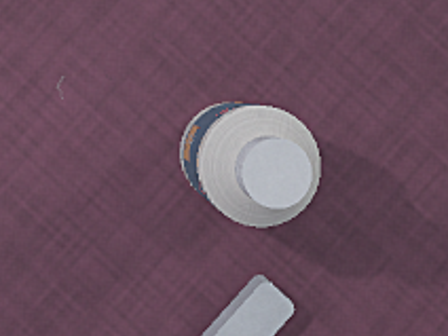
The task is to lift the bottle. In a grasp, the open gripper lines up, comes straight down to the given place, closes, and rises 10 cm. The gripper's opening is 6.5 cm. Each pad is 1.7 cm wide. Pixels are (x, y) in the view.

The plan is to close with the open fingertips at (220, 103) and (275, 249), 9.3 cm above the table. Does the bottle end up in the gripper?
Yes
